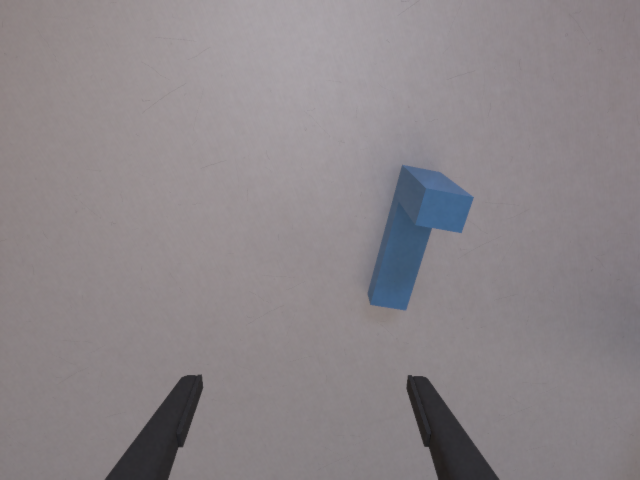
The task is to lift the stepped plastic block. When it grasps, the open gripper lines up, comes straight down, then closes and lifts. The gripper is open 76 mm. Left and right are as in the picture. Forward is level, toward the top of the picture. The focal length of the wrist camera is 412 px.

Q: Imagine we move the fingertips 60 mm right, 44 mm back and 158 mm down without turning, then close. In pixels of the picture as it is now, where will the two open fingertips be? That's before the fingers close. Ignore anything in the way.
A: [336, 284] and [434, 285]

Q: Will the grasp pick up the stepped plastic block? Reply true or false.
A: true
